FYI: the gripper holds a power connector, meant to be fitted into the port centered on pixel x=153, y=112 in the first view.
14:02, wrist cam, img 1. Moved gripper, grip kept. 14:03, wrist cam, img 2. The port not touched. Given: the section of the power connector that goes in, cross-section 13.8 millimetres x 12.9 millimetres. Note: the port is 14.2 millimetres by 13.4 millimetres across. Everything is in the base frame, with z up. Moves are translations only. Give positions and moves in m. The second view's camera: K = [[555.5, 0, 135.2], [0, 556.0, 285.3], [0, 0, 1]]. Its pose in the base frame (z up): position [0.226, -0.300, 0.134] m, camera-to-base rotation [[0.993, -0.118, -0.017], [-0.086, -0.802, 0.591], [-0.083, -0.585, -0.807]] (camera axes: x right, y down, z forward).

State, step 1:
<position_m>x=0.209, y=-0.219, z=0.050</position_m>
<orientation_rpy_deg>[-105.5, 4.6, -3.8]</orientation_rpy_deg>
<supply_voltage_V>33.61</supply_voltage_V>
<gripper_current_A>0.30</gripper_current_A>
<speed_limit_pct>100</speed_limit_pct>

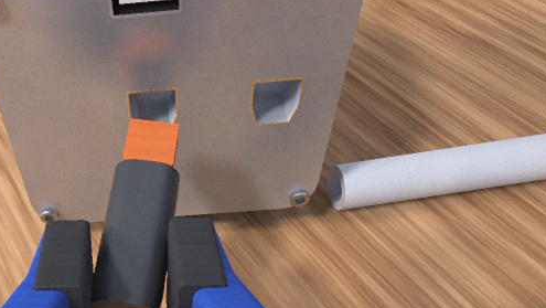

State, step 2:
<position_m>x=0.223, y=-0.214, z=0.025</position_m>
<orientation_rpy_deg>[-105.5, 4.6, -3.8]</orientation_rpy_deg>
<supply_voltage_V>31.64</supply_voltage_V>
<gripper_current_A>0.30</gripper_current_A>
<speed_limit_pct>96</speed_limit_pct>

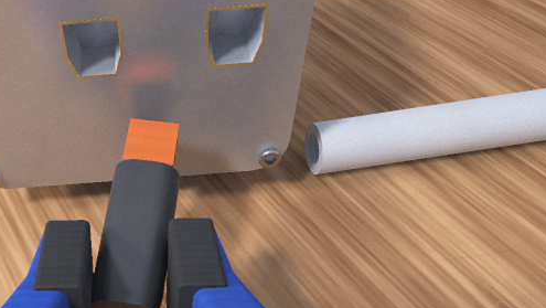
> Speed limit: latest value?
96%
